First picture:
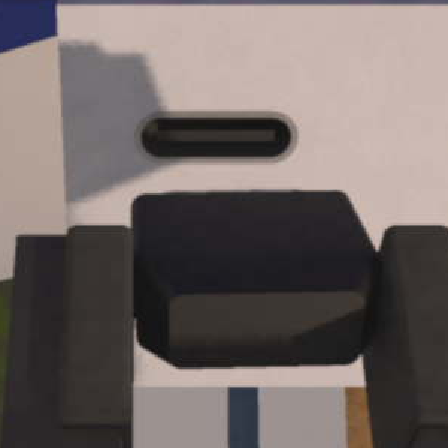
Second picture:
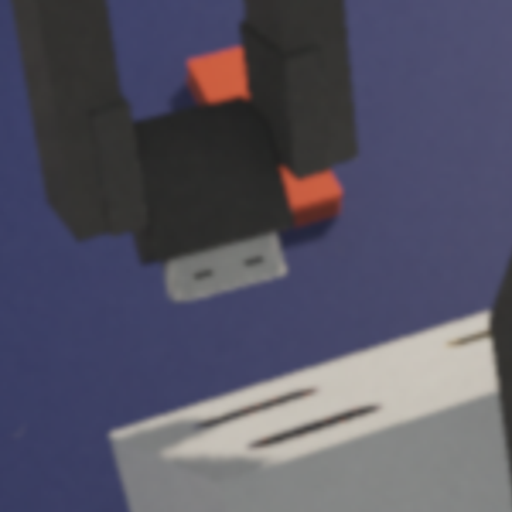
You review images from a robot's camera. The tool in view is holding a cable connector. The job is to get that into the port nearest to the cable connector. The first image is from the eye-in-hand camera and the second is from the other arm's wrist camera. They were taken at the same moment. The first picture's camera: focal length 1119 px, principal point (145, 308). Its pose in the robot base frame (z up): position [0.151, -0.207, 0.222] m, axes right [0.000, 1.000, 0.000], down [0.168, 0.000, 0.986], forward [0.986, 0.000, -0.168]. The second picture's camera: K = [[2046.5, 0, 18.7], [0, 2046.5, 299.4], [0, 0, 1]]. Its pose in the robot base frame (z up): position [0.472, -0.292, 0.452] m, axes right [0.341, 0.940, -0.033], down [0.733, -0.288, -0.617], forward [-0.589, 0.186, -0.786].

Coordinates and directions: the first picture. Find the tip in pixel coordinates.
(232, 209)

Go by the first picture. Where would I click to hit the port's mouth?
(216, 138)

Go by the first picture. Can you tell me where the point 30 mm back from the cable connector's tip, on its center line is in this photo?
(265, 329)

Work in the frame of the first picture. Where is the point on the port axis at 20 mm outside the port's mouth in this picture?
(224, 207)

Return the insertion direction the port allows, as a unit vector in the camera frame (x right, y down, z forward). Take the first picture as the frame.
[0.00, -0.55, 0.83]

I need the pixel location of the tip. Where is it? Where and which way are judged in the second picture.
(229, 288)

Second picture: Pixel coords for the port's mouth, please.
(256, 408)

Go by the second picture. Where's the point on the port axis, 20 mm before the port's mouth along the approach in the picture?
(224, 292)

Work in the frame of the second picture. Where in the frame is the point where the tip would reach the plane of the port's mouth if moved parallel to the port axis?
(261, 406)

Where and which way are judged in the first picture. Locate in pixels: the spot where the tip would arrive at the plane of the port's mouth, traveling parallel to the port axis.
(222, 138)

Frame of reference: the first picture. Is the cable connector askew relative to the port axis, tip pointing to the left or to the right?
left

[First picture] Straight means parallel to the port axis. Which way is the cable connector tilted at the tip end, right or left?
Left
